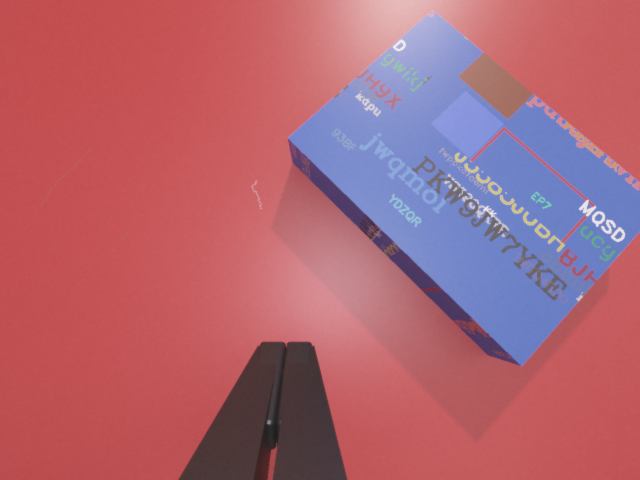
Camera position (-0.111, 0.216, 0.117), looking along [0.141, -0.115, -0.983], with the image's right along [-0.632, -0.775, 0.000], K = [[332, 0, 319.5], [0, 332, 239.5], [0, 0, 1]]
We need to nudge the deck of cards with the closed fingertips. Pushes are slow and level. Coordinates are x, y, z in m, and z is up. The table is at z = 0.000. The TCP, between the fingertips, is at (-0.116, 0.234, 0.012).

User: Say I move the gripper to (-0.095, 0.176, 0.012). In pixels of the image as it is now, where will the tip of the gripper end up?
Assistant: (384, 186)

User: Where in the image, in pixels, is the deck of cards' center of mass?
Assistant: (459, 180)

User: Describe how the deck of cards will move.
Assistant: It slides, and turns clockwise by about 15° (seen from above).

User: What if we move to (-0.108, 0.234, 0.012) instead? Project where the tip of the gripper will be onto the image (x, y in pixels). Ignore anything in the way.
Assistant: (269, 330)

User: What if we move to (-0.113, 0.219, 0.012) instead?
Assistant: (317, 314)
